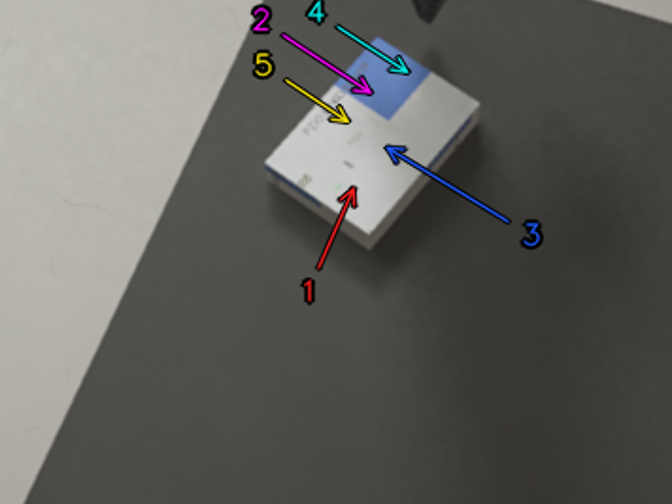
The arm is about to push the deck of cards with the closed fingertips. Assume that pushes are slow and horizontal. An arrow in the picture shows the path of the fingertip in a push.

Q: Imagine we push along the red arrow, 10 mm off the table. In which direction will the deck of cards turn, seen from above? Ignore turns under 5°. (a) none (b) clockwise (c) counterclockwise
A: a
